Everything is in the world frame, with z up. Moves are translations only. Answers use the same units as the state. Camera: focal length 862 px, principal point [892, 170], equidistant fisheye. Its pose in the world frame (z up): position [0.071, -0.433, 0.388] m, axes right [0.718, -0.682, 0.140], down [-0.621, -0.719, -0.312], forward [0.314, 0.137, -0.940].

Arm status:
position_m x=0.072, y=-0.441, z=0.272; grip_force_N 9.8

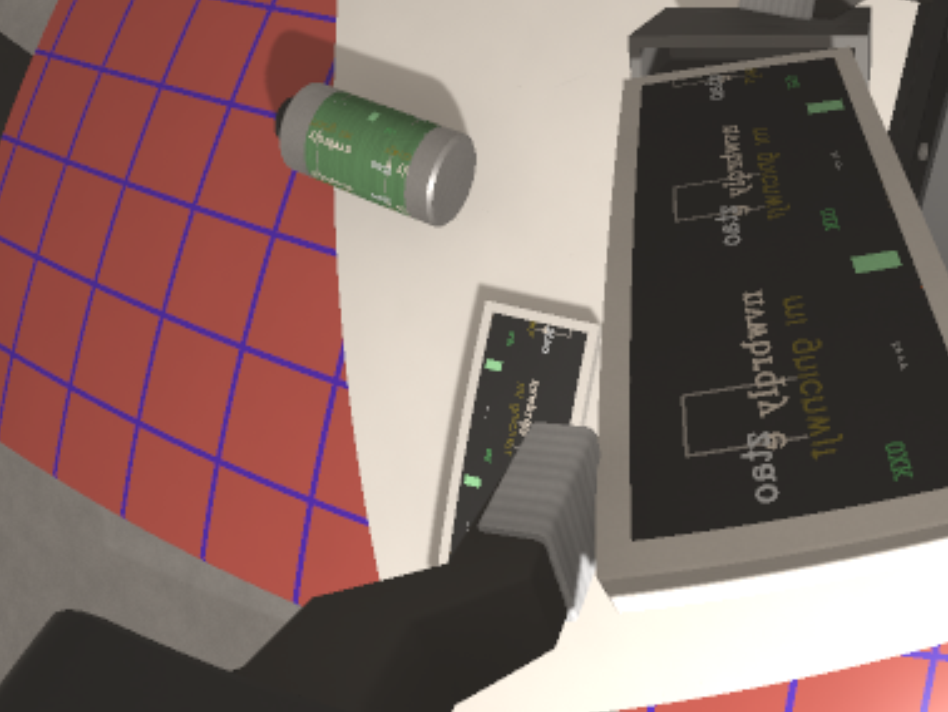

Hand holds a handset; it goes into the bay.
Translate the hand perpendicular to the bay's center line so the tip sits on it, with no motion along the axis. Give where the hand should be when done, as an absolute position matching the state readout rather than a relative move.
x=0.071, y=-0.441, z=0.271
